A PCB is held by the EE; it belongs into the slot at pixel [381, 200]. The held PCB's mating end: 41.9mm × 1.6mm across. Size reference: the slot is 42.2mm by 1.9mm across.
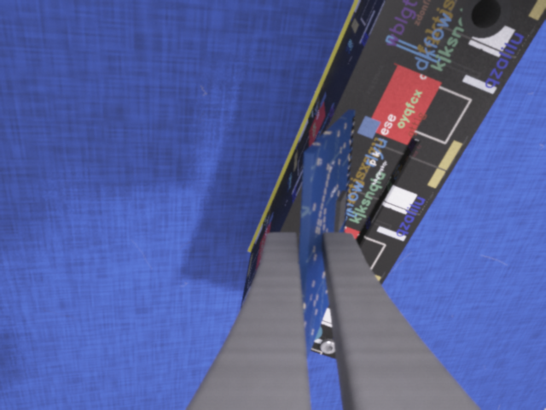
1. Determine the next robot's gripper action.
Swing the PCB's rear end 11° right and 11° farther from the camera, pivoting on its leading end. Roll it 21° clockwise, as seen from its rear end. Move the PCB 9.4 mm right and 18.4 mm farther from the camera. Then push it straight in.

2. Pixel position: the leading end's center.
(345, 195)

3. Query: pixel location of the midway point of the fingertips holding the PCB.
(309, 240)

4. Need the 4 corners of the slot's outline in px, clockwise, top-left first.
(412, 139), (418, 141), (355, 254), (349, 252)

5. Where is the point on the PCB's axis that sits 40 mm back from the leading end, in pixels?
(304, 268)

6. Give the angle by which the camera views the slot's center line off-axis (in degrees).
29°

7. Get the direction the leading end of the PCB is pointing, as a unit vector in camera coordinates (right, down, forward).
[0.30, -0.33, 0.89]

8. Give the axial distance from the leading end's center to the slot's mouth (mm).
27.2 mm

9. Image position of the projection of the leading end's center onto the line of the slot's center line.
(395, 249)

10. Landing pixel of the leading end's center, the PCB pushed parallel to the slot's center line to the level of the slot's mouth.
(339, 152)

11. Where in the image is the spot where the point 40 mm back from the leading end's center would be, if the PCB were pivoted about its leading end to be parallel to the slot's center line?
(359, 300)
